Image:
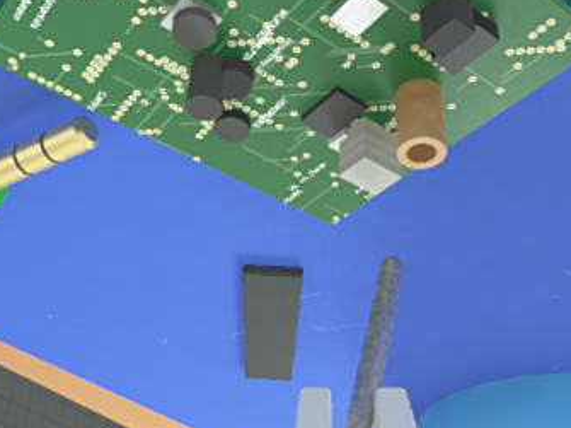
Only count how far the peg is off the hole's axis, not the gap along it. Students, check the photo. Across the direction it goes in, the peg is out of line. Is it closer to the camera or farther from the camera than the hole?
Farther
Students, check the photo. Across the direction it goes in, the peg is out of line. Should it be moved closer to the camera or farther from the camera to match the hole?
Closer
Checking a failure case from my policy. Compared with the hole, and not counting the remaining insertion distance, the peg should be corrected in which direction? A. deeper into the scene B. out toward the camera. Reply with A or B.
B
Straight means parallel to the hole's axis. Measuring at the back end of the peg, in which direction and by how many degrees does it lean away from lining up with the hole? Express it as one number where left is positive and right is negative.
+11.6°
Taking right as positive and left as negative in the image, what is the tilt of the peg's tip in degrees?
11.6°
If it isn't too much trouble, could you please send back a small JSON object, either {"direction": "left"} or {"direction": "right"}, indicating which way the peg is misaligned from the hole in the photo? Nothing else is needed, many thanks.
{"direction": "left"}
